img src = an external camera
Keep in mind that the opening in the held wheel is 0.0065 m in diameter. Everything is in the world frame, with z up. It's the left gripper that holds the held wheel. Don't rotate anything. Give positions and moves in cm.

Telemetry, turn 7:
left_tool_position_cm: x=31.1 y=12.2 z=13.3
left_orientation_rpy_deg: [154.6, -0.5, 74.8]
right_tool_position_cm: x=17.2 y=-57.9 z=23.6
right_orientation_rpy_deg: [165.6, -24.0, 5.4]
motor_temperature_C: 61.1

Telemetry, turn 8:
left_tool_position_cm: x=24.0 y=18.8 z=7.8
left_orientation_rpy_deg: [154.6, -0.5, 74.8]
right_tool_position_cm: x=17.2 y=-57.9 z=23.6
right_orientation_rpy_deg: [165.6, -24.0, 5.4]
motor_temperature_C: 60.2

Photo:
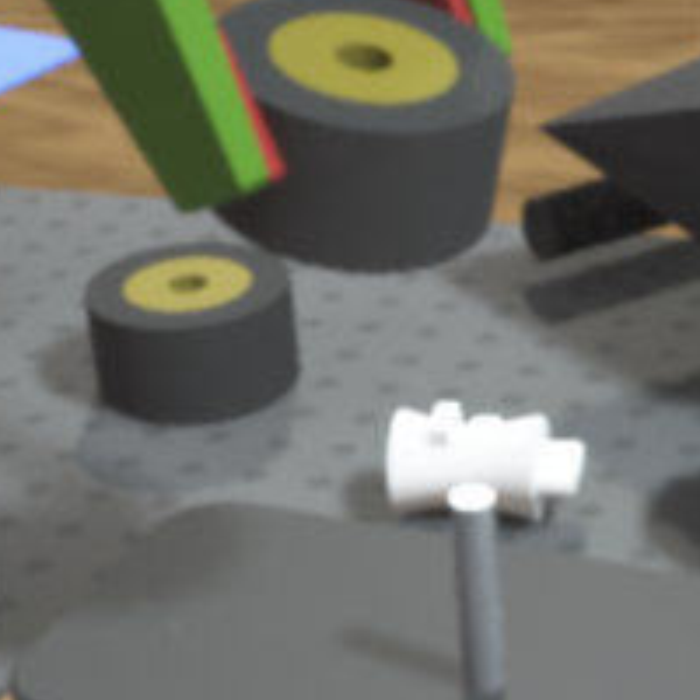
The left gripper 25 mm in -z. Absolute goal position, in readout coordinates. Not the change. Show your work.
Now at x=24.0 y=18.8 z=7.8
Move by x=0.0 y=0.0 z=-2.5
x: 24.0 + 0.0 = 24.0
y: 18.8 + 0.0 = 18.8
z: 7.8 - 2.5 = 5.3
=> x=24.0 y=18.8 z=5.3
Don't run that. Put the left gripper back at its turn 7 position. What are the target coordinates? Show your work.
Now at x=24.0 y=18.8 z=7.8
Move by x=7.1 y=-6.6 z=5.5
x: 24.0 + 7.1 = 31.1
y: 18.8 - 6.6 = 12.2
z: 7.8 + 5.5 = 13.3
=> x=31.1 y=12.2 z=13.3
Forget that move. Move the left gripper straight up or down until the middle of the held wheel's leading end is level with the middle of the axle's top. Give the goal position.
x=24.0 y=18.8 z=4.5
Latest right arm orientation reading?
[165.6, -24.0, 5.4]
